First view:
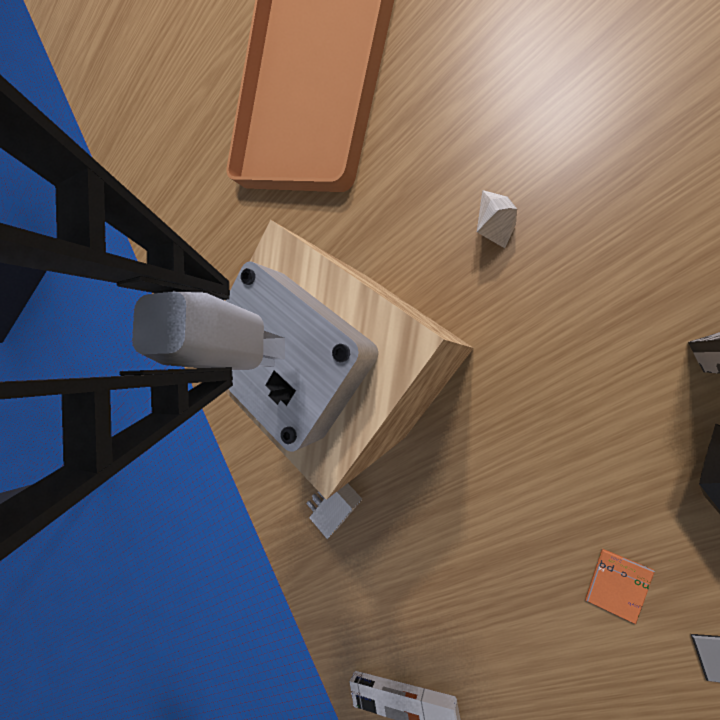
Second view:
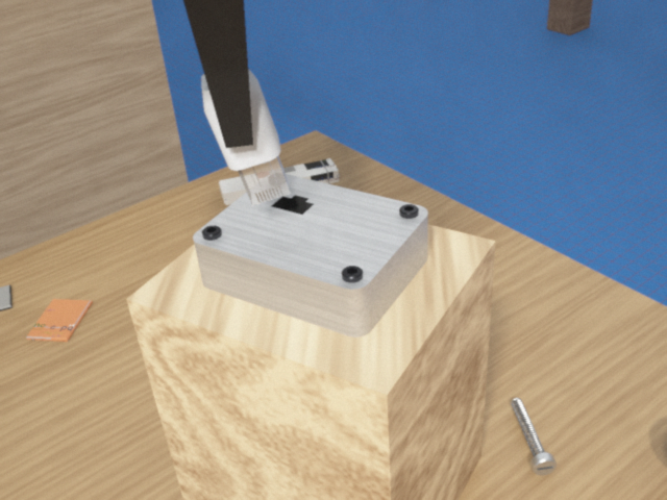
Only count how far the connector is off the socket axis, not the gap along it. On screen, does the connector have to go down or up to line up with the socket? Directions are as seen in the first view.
Down
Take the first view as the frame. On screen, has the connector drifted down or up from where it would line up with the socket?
Up
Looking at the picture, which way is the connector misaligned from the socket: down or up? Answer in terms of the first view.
Up
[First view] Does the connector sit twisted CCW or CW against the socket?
It sits twisted 38.5° CCW.
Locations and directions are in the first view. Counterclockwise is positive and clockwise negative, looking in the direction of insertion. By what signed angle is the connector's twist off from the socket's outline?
+38.5°
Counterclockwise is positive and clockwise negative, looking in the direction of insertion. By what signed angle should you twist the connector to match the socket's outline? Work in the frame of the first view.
-38.5°
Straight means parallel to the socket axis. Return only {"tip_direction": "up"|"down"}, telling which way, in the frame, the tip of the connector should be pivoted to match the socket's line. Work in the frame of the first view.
{"tip_direction": "up"}
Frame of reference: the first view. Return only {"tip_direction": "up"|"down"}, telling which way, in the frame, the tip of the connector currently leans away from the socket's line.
{"tip_direction": "down"}
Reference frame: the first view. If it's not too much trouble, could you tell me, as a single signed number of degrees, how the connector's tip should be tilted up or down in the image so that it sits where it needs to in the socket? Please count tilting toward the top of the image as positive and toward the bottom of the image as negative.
+5.0°
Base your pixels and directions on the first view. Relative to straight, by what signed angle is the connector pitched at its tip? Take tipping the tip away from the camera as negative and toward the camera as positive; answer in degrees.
-11.9°
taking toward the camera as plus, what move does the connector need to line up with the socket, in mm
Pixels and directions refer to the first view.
-6.6 mm
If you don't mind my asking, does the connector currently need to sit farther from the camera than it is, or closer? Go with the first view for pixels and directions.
farther
